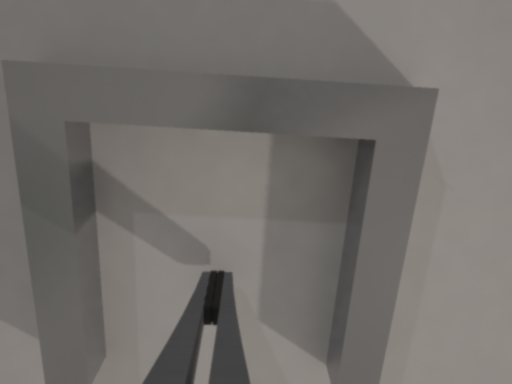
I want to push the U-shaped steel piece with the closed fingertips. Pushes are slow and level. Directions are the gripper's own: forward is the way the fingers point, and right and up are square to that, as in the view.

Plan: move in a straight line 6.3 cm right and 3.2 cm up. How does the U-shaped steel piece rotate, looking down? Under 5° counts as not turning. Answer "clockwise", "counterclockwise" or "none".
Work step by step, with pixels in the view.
The push goes from [217, 278] to [407, 194].
In the view, it goes mostly right.
The center of mass is at [221, 207]. Projected to the push's height, it's at [222, 203].
The push's line passes below the center of mass.
Pushing right, below the center of mass, turns it counterclockwise.
Answer: counterclockwise
